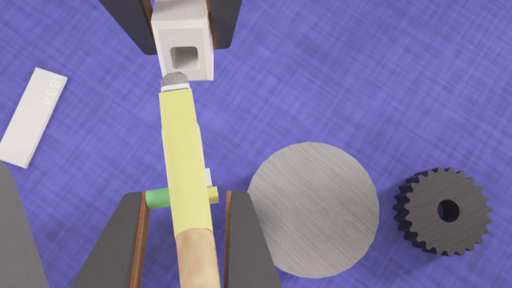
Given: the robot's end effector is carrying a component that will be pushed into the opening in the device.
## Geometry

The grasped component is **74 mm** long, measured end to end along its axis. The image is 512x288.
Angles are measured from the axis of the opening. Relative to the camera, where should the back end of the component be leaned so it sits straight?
Toward the camera
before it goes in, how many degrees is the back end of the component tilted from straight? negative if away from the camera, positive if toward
-5°
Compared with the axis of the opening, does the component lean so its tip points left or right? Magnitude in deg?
9° left
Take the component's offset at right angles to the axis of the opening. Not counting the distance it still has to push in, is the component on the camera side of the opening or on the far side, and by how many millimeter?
On the far side, 2.8 mm.
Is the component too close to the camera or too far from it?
Too far
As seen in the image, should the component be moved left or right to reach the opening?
Right
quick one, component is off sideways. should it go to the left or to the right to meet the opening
to the right
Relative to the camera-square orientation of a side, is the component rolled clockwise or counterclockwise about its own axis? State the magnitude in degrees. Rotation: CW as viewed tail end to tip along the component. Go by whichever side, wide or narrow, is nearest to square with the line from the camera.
3° counterclockwise
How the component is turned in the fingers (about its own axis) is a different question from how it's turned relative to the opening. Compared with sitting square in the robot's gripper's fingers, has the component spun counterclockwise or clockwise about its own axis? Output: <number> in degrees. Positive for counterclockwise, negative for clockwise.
-1
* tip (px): [174, 77]
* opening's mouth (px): [185, 58]
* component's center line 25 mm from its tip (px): [182, 140]
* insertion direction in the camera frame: [-0.07, -0.74, 0.67]
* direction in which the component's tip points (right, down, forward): [-0.20, -0.80, 0.56]
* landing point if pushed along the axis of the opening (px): [176, 64]
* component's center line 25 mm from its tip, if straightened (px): [168, 134]
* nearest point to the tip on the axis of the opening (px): [183, 71]
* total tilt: 11°
